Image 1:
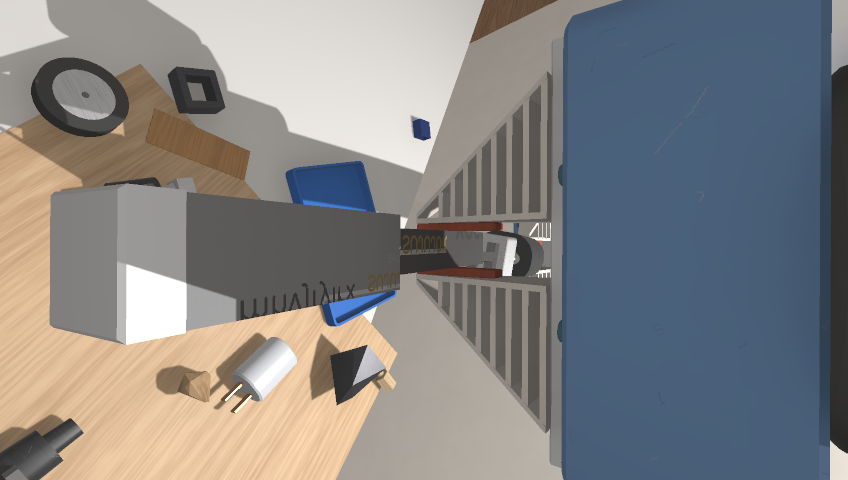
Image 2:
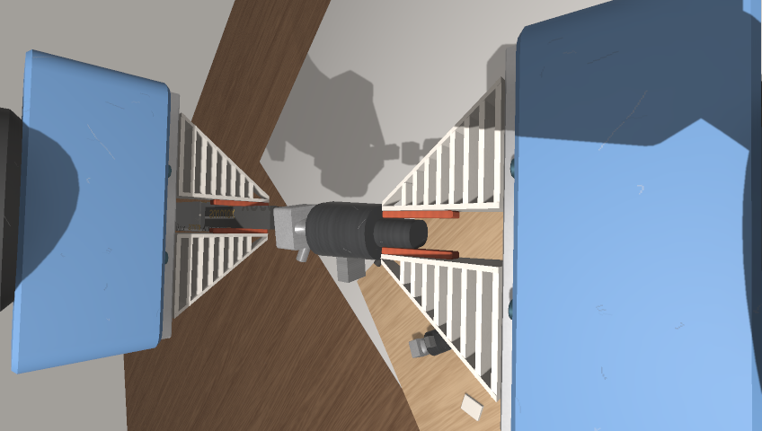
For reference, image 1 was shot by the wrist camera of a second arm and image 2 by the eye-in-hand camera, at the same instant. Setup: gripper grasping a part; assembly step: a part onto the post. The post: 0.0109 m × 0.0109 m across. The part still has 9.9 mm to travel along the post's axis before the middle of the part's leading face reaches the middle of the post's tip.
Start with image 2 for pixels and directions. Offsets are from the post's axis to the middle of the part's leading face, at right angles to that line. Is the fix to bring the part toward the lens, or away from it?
Away from the lens, 1.5 mm.

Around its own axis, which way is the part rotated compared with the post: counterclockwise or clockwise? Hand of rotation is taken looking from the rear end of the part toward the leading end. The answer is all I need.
counterclockwise

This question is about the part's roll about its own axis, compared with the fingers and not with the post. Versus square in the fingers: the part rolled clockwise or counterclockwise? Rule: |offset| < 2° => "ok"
counterclockwise

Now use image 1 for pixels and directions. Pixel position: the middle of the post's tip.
(468, 247)

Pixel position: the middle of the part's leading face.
(482, 256)

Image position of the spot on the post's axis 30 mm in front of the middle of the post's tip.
(495, 246)

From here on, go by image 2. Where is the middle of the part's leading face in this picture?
(290, 225)

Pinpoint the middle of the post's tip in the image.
(280, 217)

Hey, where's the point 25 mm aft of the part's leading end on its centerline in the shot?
(331, 228)

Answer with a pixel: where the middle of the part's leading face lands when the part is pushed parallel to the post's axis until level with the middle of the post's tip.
(277, 224)

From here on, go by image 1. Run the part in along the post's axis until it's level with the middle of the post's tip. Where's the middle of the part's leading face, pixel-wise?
(472, 257)
